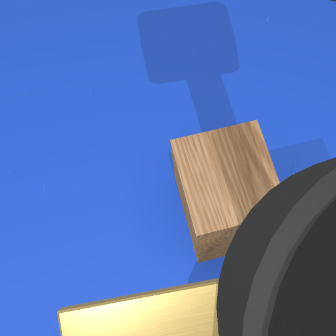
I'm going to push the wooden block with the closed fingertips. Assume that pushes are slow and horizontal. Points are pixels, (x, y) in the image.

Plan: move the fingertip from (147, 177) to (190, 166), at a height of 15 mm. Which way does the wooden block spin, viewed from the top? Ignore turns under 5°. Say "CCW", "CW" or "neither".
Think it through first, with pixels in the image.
In the image, it goes mostly right.
The center of mass is at (226, 192). Projected to the push's height, it's at (226, 198).
The push's line passes above the center of mass.
Pushing right, above the center of mass, turns it clockwise.
Answer: CW
